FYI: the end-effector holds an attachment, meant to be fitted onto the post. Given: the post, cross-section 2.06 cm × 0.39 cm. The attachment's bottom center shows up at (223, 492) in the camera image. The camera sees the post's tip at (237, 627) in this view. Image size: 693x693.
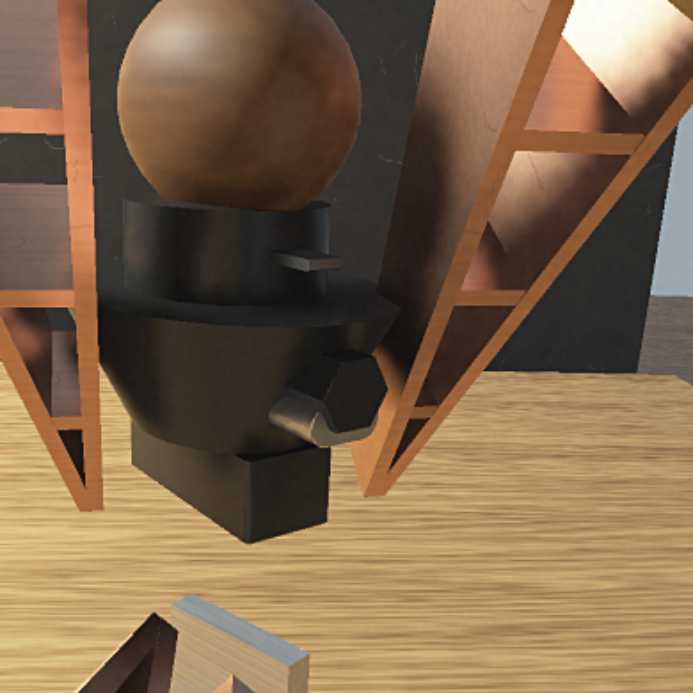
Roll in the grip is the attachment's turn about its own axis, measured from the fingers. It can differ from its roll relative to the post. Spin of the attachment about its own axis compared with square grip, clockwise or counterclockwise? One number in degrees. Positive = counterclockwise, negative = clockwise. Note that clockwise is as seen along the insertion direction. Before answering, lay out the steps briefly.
Across its bottom, its midline runs from (181, 501) to (261, 483)
Square in the fingers, that would run from (176, 494) to (268, 489)
So it's rolled about 24° counterclockwise
Answer: 24
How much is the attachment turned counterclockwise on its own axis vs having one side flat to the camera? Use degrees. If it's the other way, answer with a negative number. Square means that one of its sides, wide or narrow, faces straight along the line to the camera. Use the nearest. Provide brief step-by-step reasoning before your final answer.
Across its bottom, its midline runs from (181, 501) to (261, 483)
Square to the camera, that would run from (175, 491) to (269, 492)
So it's rolled about 32° counterclockwise
Answer: 32
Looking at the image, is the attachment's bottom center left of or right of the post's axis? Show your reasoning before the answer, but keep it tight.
Bottom at (223, 492), post at (237, 627)
Gap along the axis ≈ 17.6 mm
Pushed straight on, it lands at (221, 618)
Its miss has a component of 16.3 px left
Scale that way ≈ 7.88 px/mm
Offset = 16.3 / 7.88 = 2.1 mm
Answer: Left
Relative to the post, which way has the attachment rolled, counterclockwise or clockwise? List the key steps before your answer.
Across its bottom, its midline runs from (181, 501) to (261, 483)
Matched to the post, that would run from (188, 505) to (254, 479)
So it's rolled about 13° clockwise
Answer: Clockwise
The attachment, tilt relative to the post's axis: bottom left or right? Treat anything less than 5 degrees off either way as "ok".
ok
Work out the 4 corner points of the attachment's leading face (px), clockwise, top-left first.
(129, 464), (204, 449), (330, 523), (246, 547)
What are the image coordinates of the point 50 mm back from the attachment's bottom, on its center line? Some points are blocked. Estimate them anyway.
(228, 49)
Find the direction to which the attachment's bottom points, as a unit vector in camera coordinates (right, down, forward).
[-0.04, 0.95, 0.32]
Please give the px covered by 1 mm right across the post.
7.9
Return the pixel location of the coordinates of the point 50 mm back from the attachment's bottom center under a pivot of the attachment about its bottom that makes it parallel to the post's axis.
(228, 49)
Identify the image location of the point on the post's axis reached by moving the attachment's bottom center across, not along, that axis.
(240, 499)
